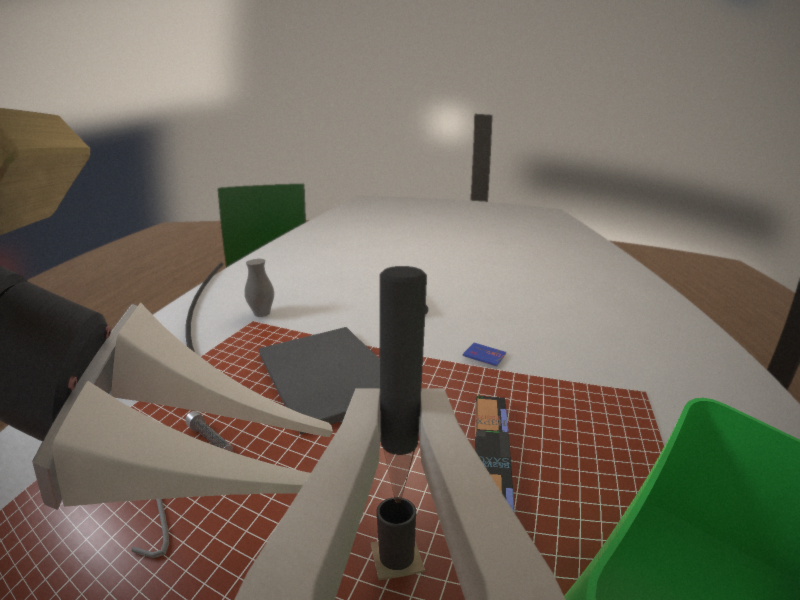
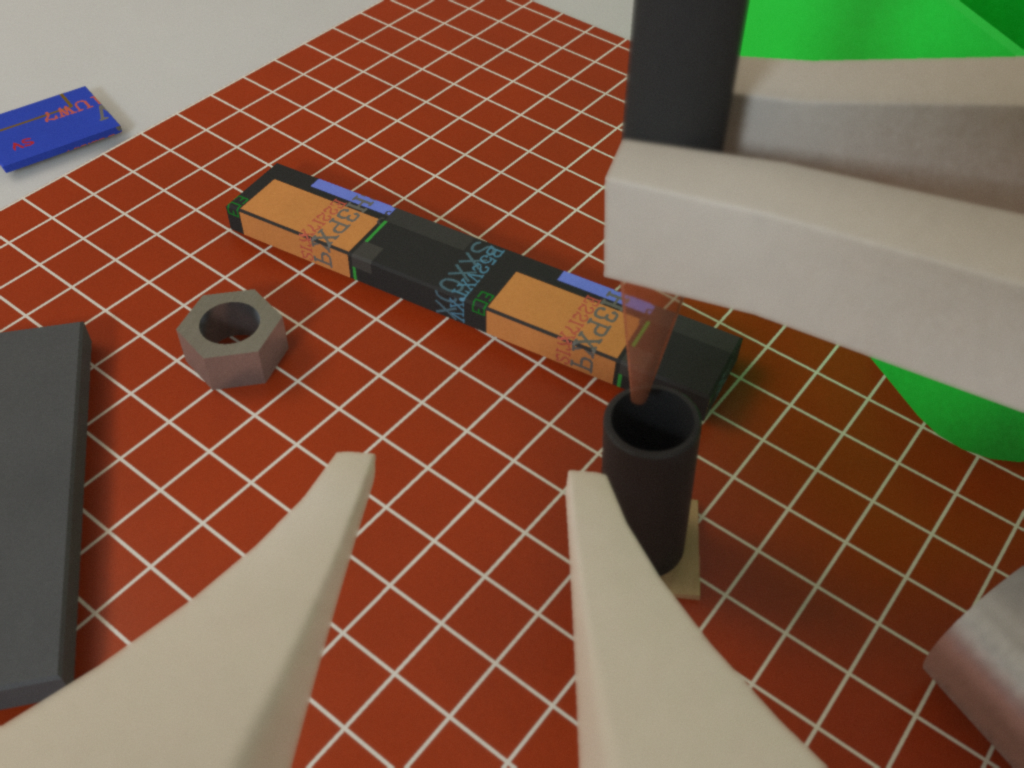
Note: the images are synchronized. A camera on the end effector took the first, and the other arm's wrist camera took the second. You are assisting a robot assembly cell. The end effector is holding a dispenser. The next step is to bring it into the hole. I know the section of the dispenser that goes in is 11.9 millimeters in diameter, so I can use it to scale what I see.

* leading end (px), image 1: [397, 500]
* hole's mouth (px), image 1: [396, 510]
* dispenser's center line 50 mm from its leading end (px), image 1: [400, 405]
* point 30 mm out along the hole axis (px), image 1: [395, 459]
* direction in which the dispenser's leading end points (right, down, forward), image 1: [-0.02, 0.93, 0.36]
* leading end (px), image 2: [638, 399]
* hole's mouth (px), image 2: [652, 419]
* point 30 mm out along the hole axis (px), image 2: [664, 283]
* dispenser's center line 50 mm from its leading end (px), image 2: [673, 136]
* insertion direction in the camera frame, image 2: [0.05, 0.67, 0.74]
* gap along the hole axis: 3.4 mm
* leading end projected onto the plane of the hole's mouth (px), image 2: [637, 412]
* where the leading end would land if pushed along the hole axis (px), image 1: [397, 506]
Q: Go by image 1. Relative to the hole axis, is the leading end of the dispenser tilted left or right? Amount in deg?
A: left, 1°
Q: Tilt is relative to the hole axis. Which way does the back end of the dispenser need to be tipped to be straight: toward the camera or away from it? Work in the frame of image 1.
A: The back end needs to be tipped away from the camera.
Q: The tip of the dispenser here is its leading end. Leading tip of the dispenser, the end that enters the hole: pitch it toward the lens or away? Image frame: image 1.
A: Toward the lens
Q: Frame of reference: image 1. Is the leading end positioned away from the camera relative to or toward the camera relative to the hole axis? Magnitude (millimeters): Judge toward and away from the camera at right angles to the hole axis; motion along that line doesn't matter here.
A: away, 2.6 mm
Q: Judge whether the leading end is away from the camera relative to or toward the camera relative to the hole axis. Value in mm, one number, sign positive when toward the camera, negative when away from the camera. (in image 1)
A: -2.6
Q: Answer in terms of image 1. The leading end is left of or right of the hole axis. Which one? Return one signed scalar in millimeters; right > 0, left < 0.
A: 0.6
